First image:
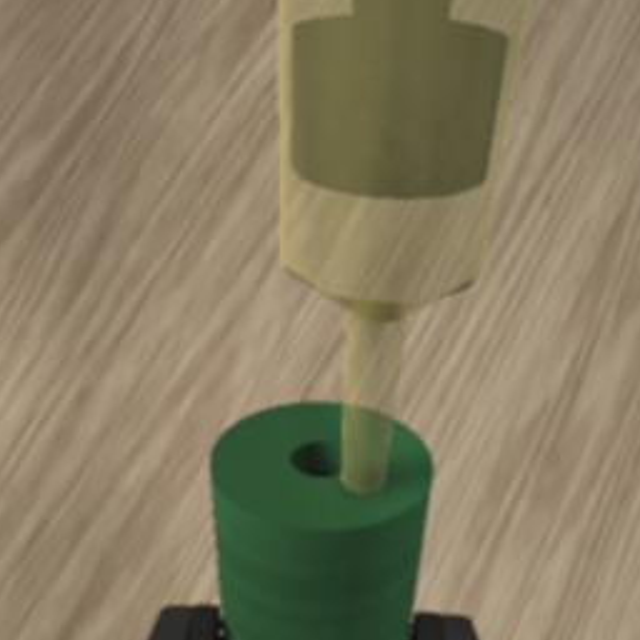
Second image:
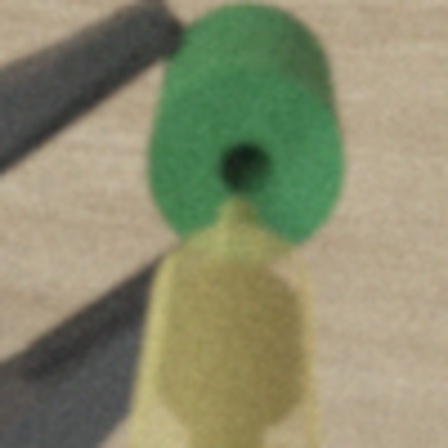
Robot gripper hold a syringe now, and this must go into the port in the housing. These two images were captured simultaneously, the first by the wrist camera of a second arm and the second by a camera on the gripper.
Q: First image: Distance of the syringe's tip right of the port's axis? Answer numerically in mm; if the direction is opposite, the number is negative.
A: 3.0
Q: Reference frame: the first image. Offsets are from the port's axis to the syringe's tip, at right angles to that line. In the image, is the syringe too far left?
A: No
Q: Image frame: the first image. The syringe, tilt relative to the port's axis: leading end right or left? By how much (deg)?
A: 0 deg
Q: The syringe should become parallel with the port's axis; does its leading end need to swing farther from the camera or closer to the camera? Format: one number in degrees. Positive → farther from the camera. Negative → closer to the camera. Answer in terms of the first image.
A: -1
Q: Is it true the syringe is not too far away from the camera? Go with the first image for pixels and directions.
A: Yes
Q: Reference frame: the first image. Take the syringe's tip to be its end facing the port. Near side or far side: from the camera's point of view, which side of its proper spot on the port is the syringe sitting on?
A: Near side
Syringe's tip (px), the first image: (362, 480)
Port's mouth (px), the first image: (321, 459)
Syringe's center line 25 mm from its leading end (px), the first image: (396, 68)
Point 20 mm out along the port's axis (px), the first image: (331, 162)
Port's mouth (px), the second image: (245, 168)
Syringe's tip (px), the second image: (239, 215)
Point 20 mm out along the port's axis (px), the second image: (242, 269)
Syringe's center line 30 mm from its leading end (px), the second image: (229, 397)
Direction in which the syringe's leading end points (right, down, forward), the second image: [0.03, -0.50, 0.87]
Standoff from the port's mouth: 0.2 mm
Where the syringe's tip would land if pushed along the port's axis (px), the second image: (239, 214)
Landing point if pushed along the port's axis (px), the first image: (362, 482)
